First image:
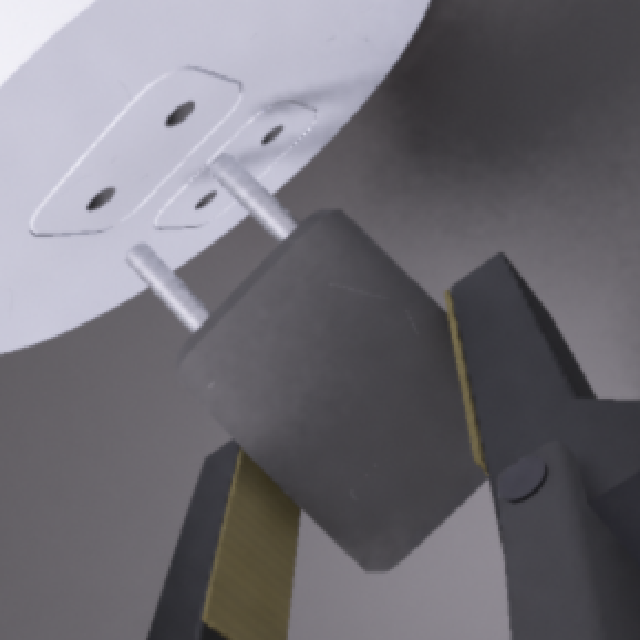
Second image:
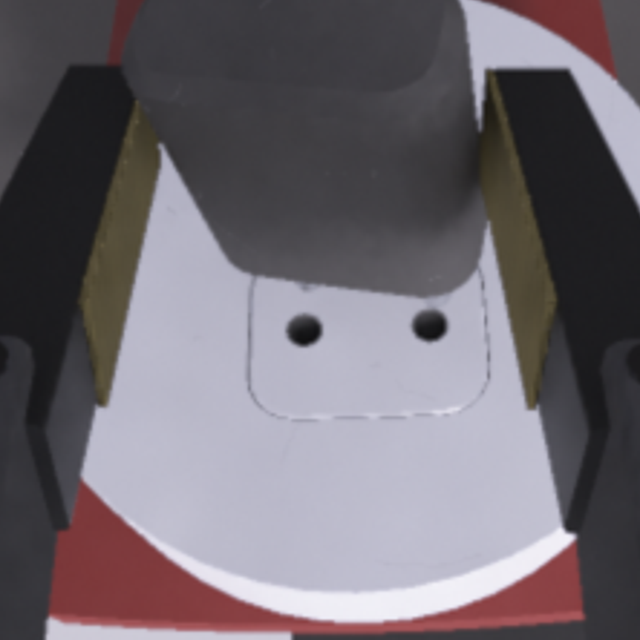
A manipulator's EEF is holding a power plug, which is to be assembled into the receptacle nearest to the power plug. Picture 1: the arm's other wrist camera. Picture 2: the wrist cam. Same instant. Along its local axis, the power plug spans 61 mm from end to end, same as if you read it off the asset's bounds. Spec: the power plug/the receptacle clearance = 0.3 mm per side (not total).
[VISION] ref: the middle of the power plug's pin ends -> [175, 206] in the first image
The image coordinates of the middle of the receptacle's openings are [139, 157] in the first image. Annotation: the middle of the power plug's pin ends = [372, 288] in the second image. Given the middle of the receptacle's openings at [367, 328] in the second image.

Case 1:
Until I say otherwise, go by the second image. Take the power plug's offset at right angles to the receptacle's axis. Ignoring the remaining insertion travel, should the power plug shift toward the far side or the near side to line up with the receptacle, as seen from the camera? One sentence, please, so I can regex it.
It should shift toward the near side.
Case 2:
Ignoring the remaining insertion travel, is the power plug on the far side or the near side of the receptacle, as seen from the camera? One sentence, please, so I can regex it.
It is on the far side.
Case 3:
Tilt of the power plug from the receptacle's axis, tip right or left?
Right
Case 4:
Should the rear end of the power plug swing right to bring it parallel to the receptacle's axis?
Yes
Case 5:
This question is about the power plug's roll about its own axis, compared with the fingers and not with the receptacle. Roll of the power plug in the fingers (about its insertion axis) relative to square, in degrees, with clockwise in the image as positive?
13°
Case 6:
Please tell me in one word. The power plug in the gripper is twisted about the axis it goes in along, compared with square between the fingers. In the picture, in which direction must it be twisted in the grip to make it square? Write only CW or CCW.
CCW
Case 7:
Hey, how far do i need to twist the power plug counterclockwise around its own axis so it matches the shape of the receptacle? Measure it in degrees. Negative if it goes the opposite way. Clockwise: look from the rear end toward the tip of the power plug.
13
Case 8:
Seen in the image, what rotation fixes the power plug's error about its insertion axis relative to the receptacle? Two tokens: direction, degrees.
anticlockwise 13
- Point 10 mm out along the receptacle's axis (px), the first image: [176, 205]
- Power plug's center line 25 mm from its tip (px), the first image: [286, 320]
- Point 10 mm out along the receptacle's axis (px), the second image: [364, 301]
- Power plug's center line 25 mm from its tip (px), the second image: [344, 205]
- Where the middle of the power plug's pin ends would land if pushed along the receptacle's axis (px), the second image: [374, 312]
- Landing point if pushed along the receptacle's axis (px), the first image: [142, 163]
